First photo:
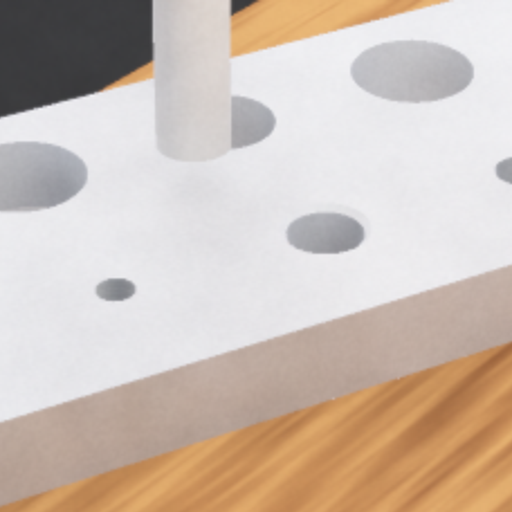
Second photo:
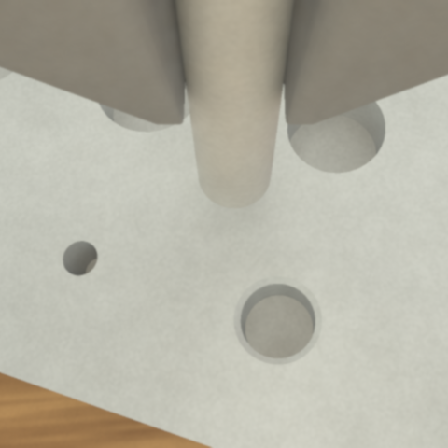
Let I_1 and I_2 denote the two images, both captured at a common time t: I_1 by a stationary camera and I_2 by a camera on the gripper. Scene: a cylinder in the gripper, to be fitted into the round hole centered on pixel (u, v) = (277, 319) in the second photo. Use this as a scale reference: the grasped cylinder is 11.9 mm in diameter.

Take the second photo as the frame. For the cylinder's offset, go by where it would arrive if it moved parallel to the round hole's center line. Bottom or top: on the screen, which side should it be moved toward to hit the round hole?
bottom

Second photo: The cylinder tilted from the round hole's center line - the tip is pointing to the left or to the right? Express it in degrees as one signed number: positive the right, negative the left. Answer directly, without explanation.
-5.0

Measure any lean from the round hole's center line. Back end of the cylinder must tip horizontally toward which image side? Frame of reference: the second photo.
Left

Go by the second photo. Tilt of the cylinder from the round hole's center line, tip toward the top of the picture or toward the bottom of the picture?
down

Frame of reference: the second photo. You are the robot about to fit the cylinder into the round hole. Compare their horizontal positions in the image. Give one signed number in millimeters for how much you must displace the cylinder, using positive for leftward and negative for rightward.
-6.5 mm

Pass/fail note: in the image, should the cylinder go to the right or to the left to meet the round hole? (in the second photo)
To the right
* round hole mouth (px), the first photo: (325, 228)
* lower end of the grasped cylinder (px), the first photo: (193, 145)
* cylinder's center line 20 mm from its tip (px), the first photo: (191, 27)
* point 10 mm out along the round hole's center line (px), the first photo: (325, 173)
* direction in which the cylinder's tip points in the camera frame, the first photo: [-0.04, 0.82, 0.57]
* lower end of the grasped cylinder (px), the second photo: (234, 174)
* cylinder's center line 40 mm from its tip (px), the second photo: (234, 13)
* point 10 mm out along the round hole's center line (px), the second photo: (276, 310)
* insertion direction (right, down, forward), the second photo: [0.09, 0.28, 0.96]
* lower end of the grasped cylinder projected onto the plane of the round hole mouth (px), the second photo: (238, 191)
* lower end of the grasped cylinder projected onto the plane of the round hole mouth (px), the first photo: (195, 189)

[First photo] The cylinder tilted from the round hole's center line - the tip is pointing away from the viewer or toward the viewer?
toward

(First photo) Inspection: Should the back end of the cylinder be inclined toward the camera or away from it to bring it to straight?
The back end should be inclined 5.9° toward the camera.

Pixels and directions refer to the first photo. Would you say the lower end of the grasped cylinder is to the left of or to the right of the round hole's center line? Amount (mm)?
left, 20.5 mm

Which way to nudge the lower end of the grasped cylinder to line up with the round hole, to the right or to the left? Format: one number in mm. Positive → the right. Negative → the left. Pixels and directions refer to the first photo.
20.5
